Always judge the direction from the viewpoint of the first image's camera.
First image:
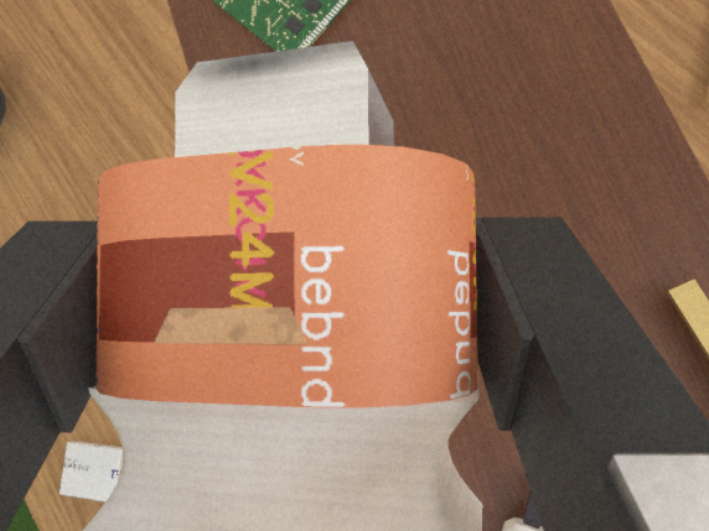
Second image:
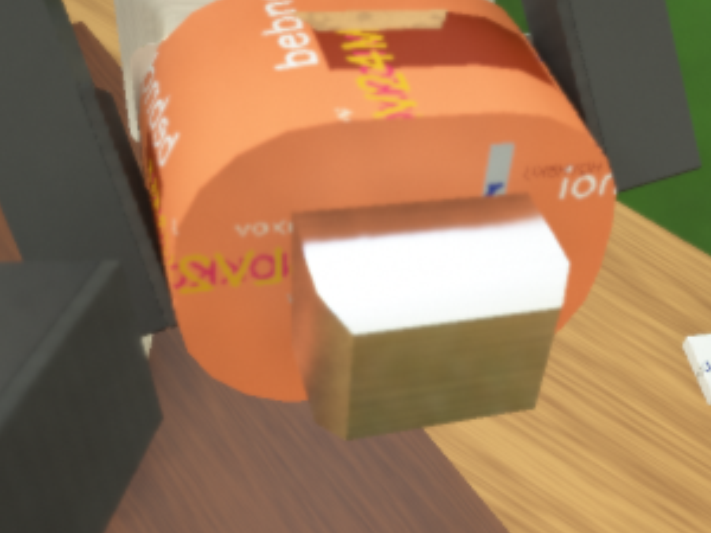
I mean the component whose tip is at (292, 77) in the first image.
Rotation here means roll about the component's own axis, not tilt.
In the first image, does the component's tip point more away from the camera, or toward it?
away
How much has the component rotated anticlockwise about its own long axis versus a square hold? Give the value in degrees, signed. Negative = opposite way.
14
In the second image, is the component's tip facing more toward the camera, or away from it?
toward
